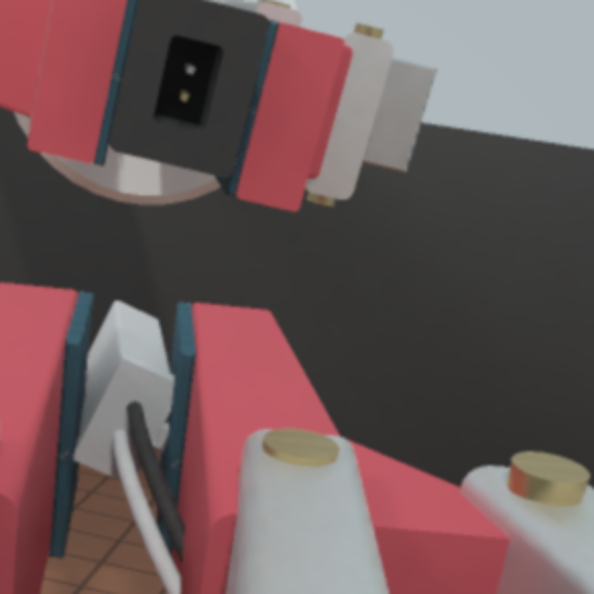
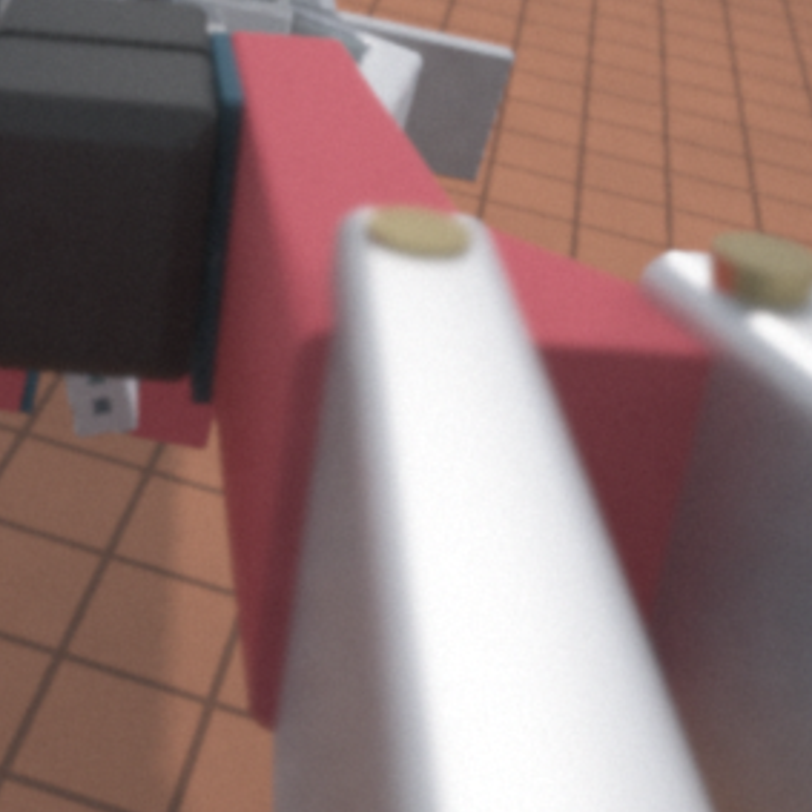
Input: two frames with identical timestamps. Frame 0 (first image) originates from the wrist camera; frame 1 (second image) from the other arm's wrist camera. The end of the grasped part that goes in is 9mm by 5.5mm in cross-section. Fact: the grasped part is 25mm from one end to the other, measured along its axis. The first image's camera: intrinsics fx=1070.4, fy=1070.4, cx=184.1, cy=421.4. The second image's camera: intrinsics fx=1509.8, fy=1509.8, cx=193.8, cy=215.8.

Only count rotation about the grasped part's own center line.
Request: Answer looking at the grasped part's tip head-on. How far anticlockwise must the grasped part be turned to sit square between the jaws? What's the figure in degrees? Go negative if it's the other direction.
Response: -21

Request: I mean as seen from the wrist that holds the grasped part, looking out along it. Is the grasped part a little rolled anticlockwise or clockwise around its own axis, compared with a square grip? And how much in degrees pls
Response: Clockwise, 21°

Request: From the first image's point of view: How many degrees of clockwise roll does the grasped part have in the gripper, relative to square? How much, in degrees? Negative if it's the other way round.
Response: 21

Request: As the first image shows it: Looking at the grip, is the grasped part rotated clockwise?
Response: Yes
